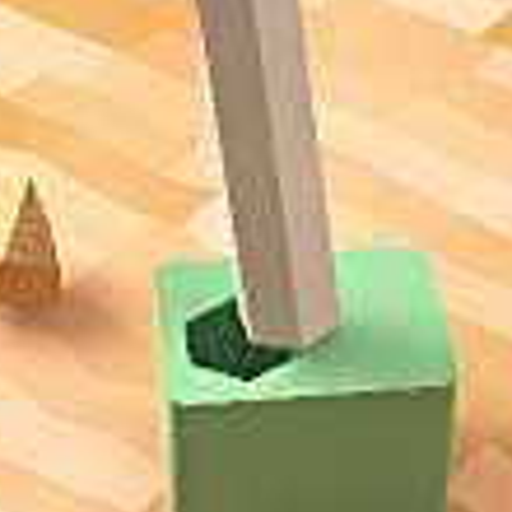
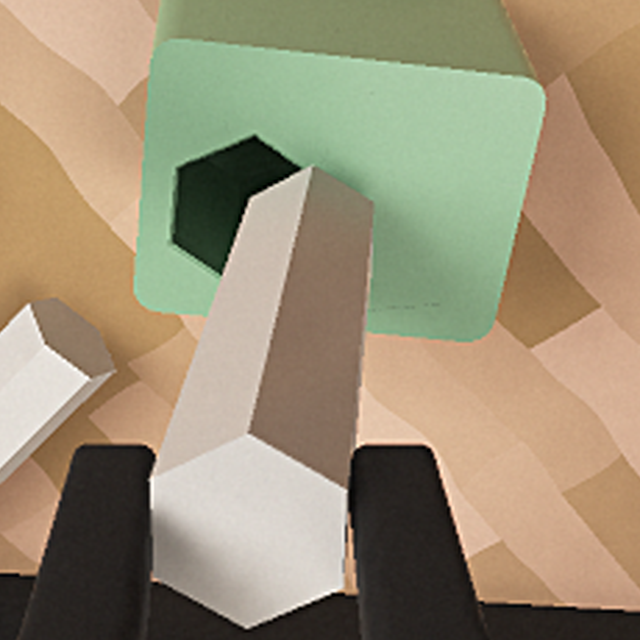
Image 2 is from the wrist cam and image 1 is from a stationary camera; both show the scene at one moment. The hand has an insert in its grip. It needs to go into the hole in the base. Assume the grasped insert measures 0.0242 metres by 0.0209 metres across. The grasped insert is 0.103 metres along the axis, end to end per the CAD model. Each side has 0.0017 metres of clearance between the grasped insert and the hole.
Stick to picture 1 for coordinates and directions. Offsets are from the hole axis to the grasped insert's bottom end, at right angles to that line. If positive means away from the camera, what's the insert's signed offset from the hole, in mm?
+1.3 mm

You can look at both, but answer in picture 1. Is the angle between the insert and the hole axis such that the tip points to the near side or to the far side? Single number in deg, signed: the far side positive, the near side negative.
-6

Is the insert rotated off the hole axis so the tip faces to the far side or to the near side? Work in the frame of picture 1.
near side

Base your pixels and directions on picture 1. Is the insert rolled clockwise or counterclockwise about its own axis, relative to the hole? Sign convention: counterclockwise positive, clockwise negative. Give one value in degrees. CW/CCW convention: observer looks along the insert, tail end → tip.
6

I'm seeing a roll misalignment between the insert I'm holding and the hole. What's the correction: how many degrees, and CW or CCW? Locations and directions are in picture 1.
6° CW

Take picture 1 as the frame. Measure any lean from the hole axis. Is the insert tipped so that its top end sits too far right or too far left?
left

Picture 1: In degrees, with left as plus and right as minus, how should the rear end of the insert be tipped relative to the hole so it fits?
-7°
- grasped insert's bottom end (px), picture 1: (290, 318)
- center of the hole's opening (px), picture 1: (241, 338)
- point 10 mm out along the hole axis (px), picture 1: (241, 305)
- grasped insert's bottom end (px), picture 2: (311, 234)
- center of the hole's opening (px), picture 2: (245, 214)
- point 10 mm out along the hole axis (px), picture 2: (245, 240)
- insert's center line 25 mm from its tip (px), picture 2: (300, 285)
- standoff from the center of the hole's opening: 5.0 mm
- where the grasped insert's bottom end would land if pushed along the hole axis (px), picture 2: (310, 222)
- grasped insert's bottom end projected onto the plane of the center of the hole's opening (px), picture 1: (290, 335)
